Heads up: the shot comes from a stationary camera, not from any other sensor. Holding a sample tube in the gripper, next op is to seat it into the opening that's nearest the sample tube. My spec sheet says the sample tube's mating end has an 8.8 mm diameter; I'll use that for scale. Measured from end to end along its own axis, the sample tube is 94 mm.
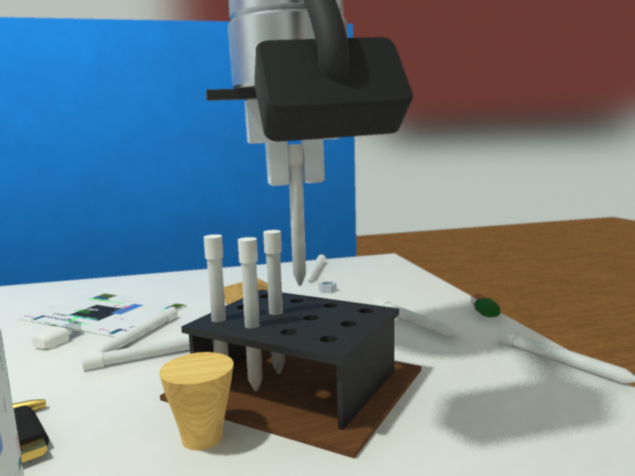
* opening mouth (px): [296, 300]
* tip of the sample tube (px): [300, 285]
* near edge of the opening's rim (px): [296, 303]
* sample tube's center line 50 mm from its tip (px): [297, 212]
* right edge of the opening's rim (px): [303, 300]
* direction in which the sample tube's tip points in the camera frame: [0.03, 0.98, 0.19]
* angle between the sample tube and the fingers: 2°
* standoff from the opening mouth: 10.6 mm
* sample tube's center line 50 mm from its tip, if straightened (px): [297, 212]
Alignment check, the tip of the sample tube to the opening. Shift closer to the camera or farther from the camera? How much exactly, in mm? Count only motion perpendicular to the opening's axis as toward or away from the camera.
closer, 0.2 mm
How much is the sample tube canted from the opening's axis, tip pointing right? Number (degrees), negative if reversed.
0
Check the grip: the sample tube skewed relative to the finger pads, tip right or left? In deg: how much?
left, 1°
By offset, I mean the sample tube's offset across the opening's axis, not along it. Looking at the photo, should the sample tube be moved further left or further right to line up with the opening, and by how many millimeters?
Further left, 2.7 mm
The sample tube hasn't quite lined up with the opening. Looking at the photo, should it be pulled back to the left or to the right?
It should be pulled back to the left.
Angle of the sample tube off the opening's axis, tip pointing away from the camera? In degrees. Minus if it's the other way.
0
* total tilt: 0°
